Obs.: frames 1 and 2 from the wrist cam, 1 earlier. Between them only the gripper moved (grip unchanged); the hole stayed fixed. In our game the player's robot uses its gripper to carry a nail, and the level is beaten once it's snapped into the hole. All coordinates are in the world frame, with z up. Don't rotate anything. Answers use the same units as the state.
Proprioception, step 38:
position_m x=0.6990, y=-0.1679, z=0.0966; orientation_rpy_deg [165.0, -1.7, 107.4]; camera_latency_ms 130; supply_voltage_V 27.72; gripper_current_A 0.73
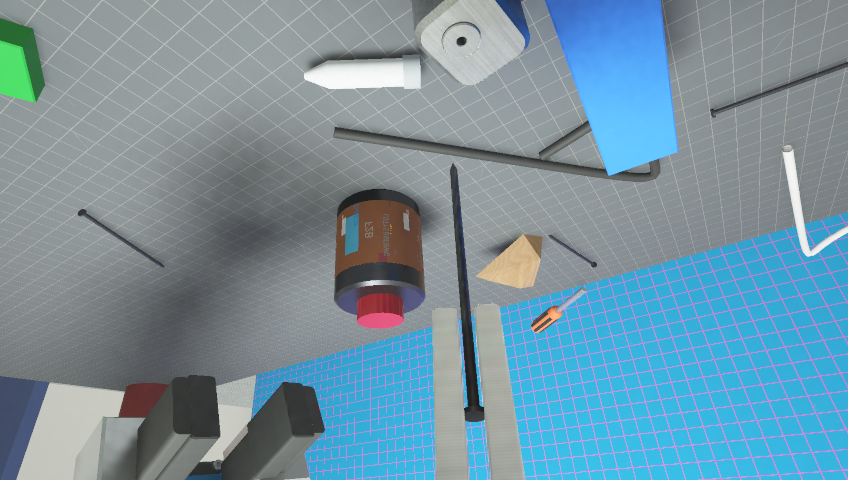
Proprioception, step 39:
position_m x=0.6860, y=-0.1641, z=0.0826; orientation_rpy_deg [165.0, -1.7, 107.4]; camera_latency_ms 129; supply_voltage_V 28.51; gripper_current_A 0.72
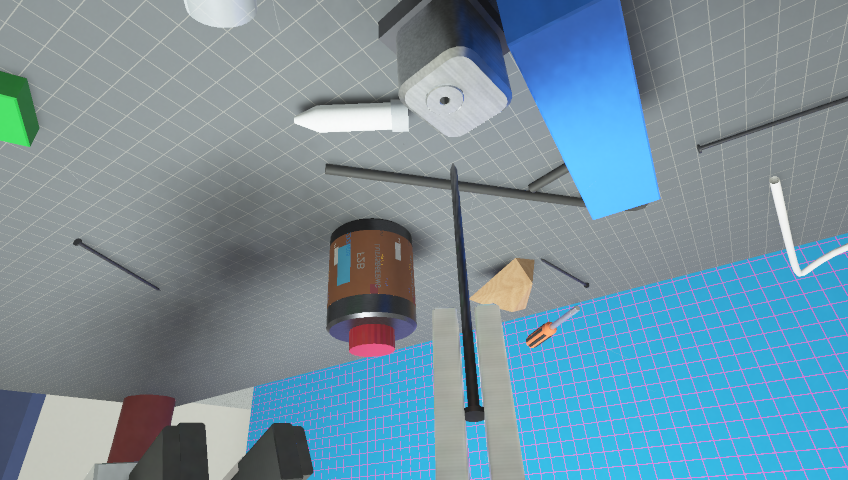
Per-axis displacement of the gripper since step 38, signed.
x=-0.0130, y=0.0038, z=-0.0140
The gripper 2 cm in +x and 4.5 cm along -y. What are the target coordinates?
x=0.7060, y=-0.2091, z=0.0826
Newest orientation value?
[165.0, -1.7, 107.4]
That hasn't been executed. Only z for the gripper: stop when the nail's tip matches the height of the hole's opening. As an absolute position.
x=0.6860, y=-0.1641, z=0.0586
